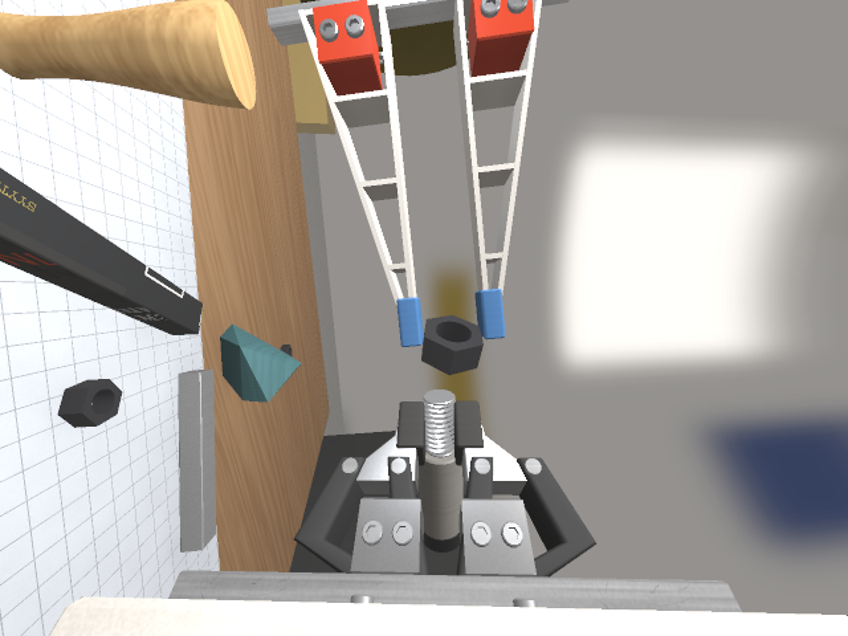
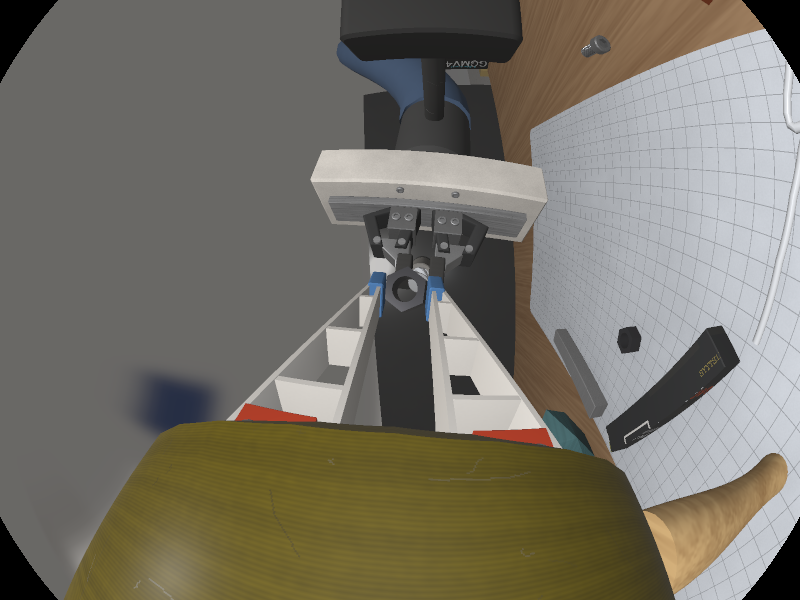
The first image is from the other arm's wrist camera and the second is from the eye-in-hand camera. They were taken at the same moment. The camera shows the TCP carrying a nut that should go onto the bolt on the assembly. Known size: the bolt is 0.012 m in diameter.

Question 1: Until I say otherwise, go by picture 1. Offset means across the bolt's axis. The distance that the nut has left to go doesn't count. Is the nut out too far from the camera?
Yes
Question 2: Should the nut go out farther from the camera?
No
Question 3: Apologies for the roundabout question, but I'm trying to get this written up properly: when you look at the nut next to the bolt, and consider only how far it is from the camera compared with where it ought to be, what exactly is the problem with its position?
It's too far from the camera
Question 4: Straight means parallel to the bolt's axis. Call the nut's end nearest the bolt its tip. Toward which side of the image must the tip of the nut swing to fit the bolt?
Right
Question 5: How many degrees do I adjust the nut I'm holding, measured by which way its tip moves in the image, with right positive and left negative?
10°
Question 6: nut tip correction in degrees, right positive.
10
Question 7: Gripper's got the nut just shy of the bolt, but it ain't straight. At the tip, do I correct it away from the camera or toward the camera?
Toward
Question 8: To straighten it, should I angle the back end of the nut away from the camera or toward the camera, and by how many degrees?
Away from the camera, 19 degrees
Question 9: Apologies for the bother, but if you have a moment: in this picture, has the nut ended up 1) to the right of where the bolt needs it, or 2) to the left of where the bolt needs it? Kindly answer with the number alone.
1
